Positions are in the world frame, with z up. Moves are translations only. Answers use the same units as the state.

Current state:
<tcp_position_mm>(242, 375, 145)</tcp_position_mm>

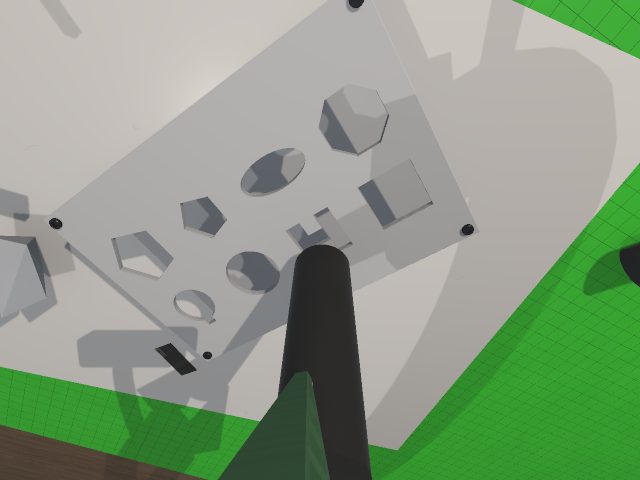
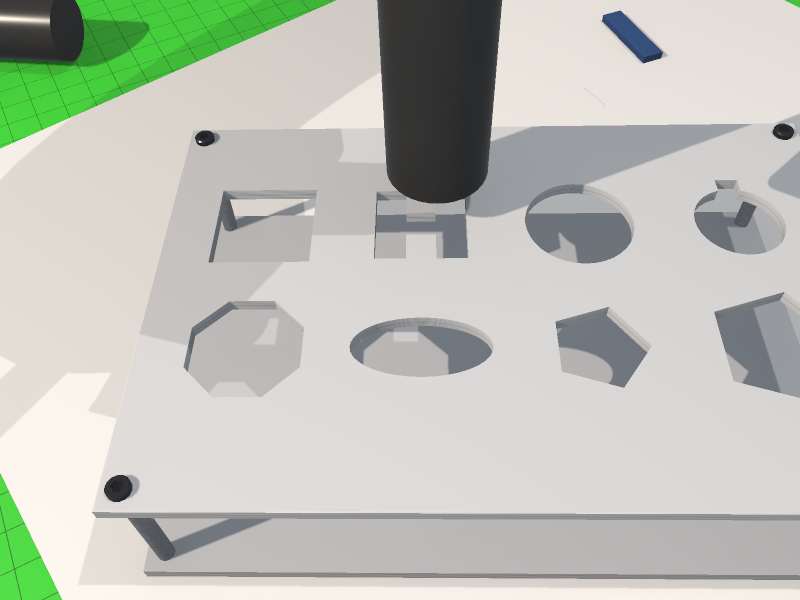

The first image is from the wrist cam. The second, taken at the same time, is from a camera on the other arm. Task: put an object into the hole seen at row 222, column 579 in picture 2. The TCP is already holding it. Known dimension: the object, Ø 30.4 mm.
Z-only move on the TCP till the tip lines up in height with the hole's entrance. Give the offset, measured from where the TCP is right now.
(0, 0, -13)
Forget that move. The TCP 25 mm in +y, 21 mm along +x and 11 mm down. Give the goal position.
(263, 400, 134)
